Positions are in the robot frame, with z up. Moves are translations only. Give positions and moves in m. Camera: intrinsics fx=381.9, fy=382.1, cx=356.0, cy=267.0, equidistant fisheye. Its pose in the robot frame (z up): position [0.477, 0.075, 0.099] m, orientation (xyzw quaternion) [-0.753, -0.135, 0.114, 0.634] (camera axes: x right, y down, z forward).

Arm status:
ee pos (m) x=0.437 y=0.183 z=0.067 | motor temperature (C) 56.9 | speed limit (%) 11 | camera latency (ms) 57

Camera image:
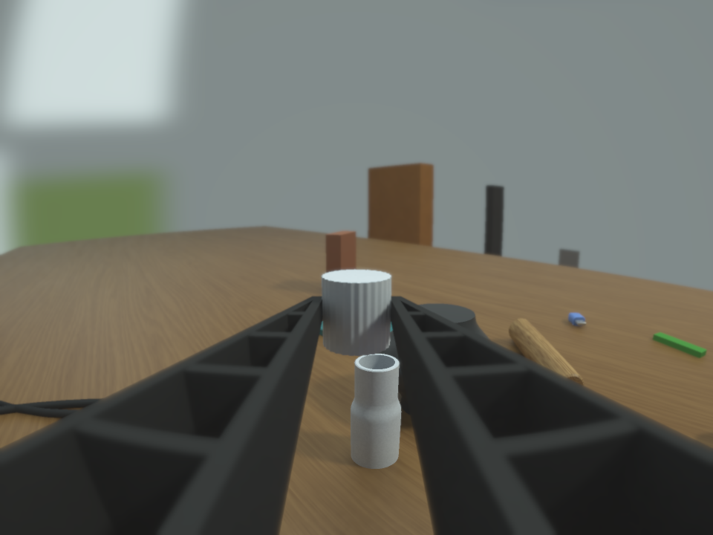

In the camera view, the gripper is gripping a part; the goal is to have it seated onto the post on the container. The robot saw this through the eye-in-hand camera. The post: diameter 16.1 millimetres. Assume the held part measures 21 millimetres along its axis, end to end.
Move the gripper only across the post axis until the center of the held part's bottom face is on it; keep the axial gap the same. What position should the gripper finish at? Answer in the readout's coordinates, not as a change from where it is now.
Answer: x=0.438 y=0.201 z=0.067
